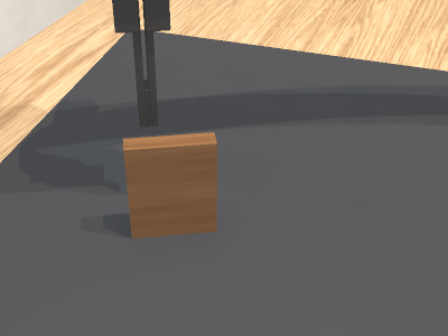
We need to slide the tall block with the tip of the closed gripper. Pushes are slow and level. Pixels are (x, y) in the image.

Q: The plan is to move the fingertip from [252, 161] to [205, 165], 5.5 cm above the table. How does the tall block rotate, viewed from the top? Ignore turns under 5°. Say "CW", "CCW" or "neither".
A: neither
